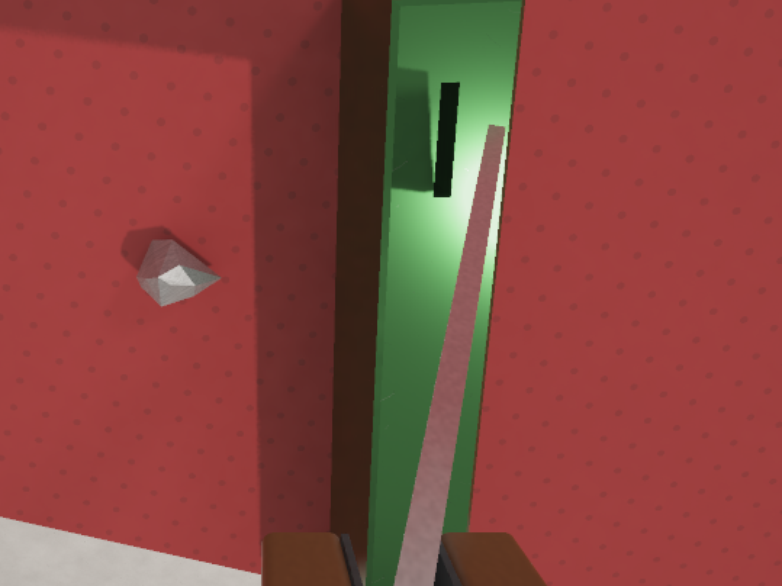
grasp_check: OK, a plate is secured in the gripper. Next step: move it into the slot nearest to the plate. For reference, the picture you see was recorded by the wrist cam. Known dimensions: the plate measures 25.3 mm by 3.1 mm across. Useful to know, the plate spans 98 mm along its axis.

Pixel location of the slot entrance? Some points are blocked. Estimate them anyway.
(446, 141)

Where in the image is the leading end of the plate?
(485, 180)

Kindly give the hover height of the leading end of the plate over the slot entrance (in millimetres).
14 mm

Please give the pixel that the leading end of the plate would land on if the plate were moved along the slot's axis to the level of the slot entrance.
(458, 159)

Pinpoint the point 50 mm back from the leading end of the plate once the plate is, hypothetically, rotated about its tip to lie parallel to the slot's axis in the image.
(646, 309)

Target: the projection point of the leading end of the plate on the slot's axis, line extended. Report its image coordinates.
(471, 161)

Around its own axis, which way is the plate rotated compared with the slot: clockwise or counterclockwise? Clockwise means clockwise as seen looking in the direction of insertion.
Clockwise

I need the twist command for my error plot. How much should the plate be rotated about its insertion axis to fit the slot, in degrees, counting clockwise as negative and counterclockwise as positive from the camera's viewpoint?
3°

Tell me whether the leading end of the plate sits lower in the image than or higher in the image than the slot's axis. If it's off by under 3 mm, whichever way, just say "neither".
Lower

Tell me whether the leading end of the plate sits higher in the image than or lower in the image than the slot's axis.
Lower

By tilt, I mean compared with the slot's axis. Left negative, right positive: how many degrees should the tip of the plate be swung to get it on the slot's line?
-25°

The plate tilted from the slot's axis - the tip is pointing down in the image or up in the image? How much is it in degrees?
Up, 13 degrees

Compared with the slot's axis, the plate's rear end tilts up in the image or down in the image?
Down
